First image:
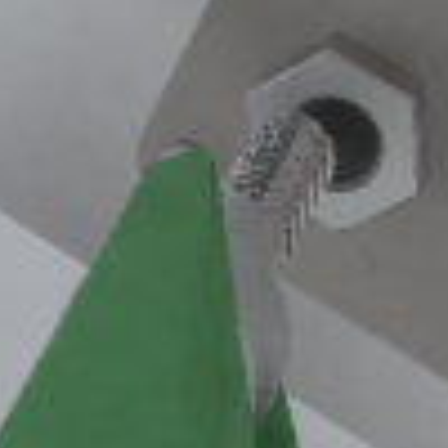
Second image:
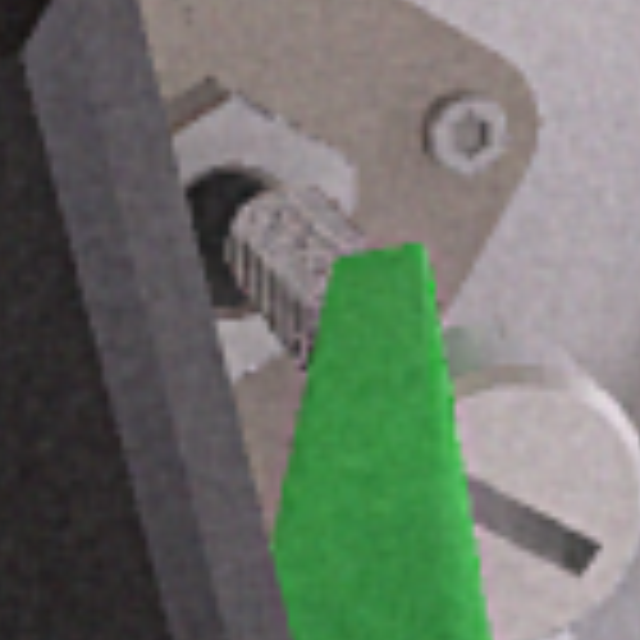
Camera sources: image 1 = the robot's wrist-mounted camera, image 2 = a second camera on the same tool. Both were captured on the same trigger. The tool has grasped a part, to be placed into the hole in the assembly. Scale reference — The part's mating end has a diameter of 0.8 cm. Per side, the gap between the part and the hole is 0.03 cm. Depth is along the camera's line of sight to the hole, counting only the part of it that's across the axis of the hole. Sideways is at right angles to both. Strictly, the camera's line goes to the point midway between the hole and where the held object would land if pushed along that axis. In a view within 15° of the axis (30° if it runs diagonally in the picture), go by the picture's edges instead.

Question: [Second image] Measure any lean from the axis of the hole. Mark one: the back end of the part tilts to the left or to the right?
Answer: left

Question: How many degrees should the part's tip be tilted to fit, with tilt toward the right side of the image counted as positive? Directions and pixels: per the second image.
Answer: -3°

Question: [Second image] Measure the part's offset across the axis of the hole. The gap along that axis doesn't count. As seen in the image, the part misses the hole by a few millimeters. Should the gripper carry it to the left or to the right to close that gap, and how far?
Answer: To the left, 3 mm

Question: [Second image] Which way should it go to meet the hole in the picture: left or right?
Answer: Left

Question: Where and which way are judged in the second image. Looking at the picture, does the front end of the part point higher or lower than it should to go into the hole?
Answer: higher

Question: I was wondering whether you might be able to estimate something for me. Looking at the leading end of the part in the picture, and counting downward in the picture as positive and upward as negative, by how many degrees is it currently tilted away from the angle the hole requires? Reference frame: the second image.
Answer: -5°
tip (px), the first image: (295, 153)
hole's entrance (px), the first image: (333, 144)
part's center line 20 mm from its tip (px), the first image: (243, 235)
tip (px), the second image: (287, 243)
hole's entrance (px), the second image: (229, 242)
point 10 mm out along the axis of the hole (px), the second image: (277, 279)
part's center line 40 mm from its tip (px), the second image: (487, 492)
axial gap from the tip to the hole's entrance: 2 mm
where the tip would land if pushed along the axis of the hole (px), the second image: (278, 236)
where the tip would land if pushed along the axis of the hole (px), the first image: (301, 144)

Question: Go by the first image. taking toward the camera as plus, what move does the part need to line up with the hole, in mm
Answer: +2 mm

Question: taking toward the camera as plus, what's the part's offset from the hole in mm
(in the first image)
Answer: -2 mm
